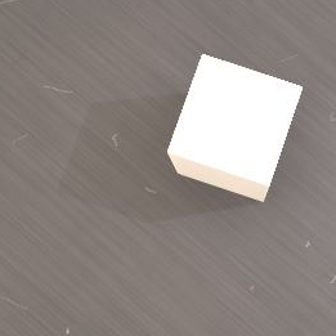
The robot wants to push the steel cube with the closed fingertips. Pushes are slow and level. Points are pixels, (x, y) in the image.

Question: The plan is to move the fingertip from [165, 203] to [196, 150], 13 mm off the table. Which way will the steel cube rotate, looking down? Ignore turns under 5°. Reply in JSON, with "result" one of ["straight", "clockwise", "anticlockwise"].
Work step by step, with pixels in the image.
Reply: In the image, it goes mostly up.
The center of mass is at [235, 133]. Projected to the push's height, it's at [235, 138].
The push's line passes left of the center of mass.
Pushing up, left of the center of mass, turns it clockwise.
Answer: {"result": "clockwise"}
